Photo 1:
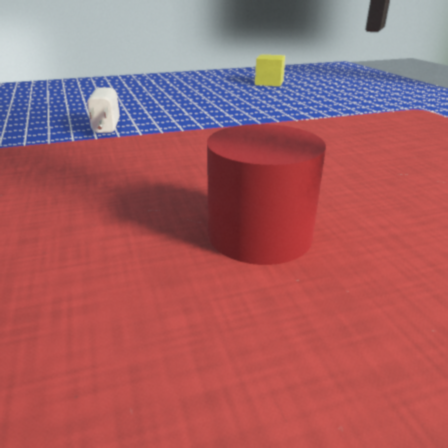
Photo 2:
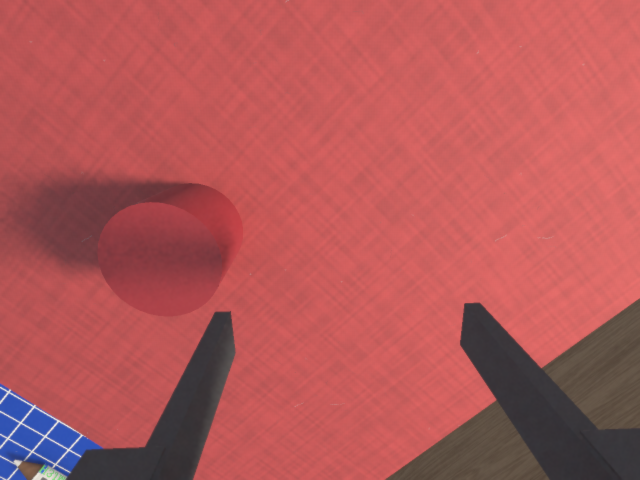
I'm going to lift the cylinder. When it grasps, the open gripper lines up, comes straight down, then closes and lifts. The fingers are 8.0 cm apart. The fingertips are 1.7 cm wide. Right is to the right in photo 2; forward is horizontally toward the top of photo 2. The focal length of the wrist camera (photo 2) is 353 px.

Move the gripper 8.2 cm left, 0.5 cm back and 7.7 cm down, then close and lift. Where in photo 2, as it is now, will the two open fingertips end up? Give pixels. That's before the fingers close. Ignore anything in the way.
(115, 263) and (258, 258)

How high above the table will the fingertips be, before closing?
3.1 cm

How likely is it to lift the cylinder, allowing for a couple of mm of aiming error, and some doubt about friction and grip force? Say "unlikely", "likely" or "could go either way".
likely

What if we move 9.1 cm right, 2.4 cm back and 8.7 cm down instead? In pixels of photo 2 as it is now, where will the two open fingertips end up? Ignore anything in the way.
(416, 285) and (546, 280)
